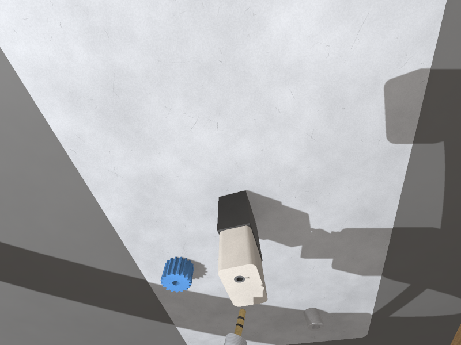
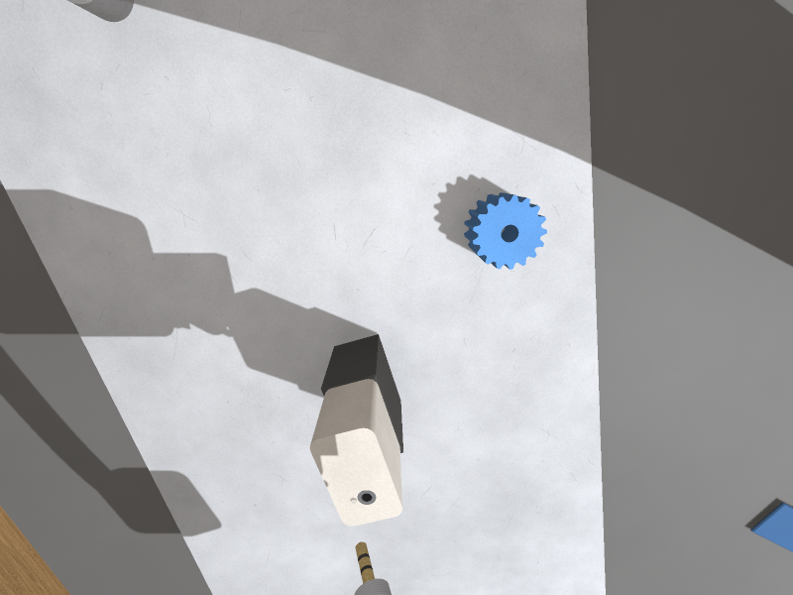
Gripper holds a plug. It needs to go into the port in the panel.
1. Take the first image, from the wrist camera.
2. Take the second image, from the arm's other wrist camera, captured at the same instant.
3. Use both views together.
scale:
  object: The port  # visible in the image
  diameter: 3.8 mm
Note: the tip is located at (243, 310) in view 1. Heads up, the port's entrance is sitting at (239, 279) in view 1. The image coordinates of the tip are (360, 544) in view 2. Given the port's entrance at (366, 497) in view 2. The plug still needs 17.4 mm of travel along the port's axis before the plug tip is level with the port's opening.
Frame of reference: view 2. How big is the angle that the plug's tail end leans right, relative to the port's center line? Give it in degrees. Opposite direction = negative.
+17

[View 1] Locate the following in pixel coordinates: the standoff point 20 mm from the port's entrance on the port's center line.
(241, 315)

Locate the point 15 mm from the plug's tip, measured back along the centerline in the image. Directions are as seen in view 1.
(235, 342)

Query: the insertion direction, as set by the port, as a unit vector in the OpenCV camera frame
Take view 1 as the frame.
[0.00, -0.49, 0.87]

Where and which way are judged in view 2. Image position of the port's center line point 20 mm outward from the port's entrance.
(362, 552)

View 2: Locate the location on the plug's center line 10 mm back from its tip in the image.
(368, 577)

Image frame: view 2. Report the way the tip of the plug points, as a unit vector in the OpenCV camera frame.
[-0.29, -0.32, 0.90]

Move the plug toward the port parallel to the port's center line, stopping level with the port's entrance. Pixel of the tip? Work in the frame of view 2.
(364, 497)

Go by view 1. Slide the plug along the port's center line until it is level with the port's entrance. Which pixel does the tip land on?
(241, 279)
